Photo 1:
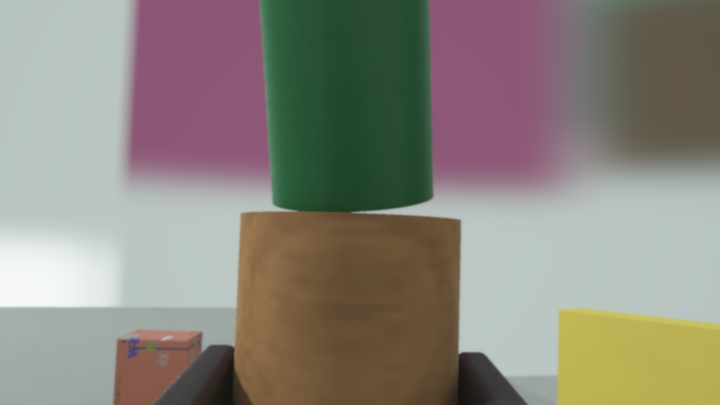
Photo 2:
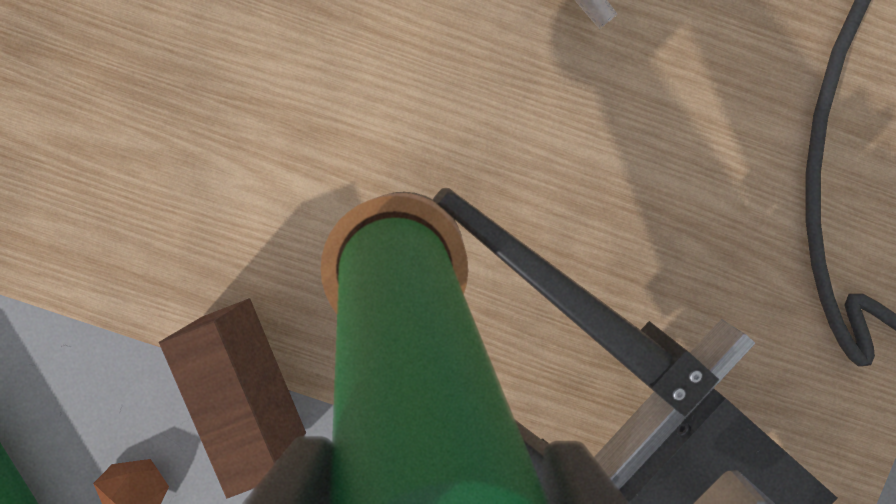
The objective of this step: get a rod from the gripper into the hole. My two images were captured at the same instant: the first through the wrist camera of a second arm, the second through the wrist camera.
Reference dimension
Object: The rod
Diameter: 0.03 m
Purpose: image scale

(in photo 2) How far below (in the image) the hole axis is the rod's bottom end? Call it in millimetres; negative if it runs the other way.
0.0
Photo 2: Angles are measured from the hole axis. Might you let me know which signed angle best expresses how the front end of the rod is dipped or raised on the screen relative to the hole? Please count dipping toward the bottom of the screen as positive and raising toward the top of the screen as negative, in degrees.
-12°
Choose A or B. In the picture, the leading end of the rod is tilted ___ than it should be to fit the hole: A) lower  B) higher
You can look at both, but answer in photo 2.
B
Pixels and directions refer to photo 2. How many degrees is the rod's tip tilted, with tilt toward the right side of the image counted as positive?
-7°
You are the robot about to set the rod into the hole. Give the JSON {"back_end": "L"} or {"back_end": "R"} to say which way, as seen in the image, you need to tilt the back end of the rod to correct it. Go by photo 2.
{"back_end": "L"}
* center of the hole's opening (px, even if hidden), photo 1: (351, 217)
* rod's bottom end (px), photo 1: (352, 198)
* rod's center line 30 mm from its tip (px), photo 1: (346, 33)
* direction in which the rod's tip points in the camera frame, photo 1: [0.04, 0.99, 0.16]
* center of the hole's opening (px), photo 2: (394, 269)
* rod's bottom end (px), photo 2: (394, 271)
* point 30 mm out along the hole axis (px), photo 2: (386, 285)
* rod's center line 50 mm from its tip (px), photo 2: (408, 349)
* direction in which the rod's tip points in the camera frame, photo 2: [-0.12, -0.30, 0.95]
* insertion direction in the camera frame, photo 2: [0.00, -0.10, 0.99]
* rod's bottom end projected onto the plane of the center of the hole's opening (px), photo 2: (395, 269)
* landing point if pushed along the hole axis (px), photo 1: (352, 217)
